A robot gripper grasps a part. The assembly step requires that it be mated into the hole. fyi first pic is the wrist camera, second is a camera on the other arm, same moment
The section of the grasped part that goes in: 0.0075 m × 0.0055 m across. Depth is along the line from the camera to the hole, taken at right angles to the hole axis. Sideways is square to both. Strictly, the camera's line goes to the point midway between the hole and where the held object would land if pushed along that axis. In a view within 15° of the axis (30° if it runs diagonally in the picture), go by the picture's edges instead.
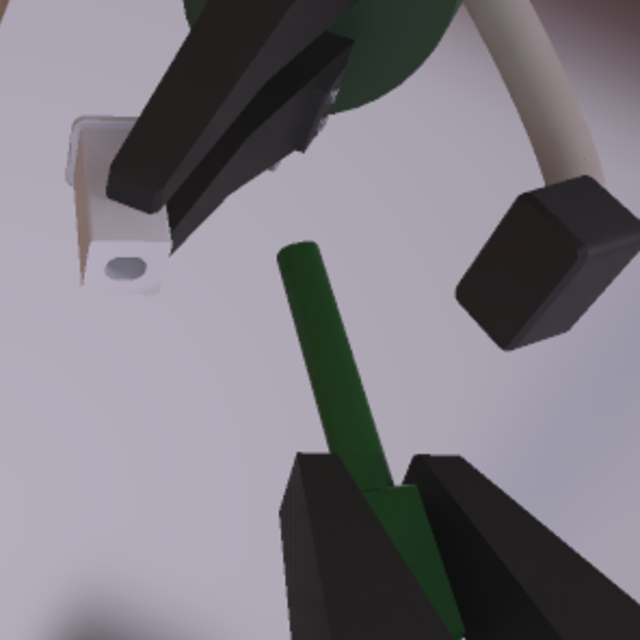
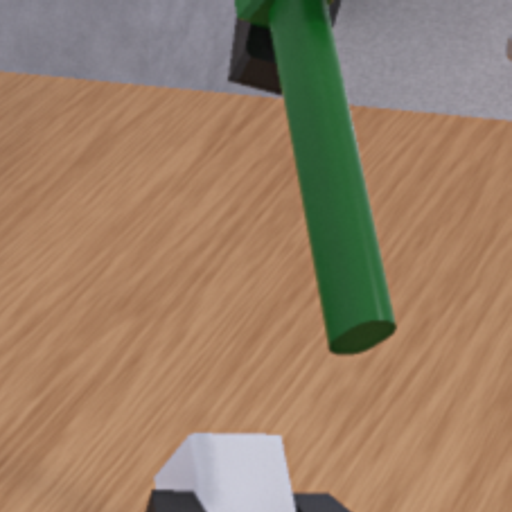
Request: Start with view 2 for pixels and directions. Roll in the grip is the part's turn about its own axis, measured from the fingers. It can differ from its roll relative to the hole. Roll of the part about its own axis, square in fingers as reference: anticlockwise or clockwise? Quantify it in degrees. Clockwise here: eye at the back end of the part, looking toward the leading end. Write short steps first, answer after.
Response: Across its leading end, its midline runs from (336,354) to (388,321)
Square in the fingers, that would run from (344,355) to (380,319)
So it's rolled about 17° anticlockwise
Answer: Anticlockwise, 17 degrees
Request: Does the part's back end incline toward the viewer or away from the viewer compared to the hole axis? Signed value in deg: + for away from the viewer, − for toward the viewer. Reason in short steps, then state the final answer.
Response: Leading end at (361,338)
50 mm back along its center line: (301,35)
If it were straight, that would be at (287,34)
The difference has a component of 5.9 px away from the viewer
At about 5.56 px/mm, that's 5.9 / 5.56 = 1.1 mm
Its back end leans asin(1.1 / 50) = 1° that way, so its leading end points toward the viewer
Answer: 1
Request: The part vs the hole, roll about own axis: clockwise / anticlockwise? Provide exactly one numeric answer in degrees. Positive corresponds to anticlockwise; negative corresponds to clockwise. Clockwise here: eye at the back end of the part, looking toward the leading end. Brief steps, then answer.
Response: Across its leading end, its midline runs from (336,354) to (388,321)
Matched to the hole, that would run from (344,355) to (380,319)
So it's rolled about 17° anticlockwise
Answer: 17
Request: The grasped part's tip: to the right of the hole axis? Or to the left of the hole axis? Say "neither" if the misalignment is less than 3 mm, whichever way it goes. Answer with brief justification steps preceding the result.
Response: Leading end at (361,338), hole at (214,458)
Gap along the axis ≈ 0.3 mm
Pushed straight in, it lands at (362,340)
Its miss has a component of 165.5 px to the right
Scale that way ≈ 8.48 px/mm
Offset = 165.5 / 8.48 = 19.5 mm
Answer: Right
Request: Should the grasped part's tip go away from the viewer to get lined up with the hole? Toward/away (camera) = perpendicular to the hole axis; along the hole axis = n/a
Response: Yes
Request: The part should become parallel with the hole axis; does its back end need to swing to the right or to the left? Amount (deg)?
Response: Left, 2 degrees
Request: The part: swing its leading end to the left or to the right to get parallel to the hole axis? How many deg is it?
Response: Right, 2 degrees
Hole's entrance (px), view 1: (125,268)
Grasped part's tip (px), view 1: (297,254)
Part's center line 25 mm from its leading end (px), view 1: (326,352)
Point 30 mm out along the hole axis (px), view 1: (140,391)
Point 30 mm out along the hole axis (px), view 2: (187,292)
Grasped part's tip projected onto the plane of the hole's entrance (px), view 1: (297,253)
